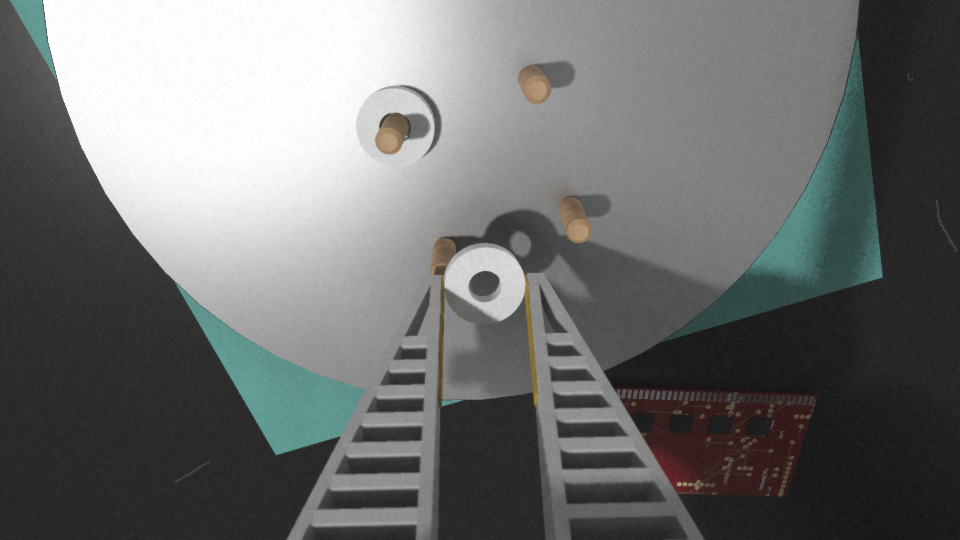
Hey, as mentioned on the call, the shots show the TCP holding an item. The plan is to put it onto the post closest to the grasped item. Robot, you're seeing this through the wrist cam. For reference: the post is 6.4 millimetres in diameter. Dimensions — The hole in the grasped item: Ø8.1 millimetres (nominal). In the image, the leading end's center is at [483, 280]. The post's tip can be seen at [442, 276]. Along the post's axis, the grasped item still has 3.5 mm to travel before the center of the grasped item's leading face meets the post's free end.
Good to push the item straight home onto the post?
No. Tilt the item's back end 4° to the left and 6° away from the viewer, pivoting on its leading end. Move the item 1.04 cm to the left and 0.07 cm away from the viewer. Then slide it straight on.
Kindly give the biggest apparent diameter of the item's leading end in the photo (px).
79 px
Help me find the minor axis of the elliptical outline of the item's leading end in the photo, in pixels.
74 px
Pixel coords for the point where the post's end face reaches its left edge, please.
[433, 276]
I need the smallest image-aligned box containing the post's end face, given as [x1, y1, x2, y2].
[433, 268, 450, 284]
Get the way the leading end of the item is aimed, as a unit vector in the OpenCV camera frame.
[-0.09, -0.31, 0.95]
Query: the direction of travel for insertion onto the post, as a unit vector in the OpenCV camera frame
[-0.01, -0.41, 0.91]
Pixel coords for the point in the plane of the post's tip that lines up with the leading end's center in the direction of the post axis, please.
[483, 275]
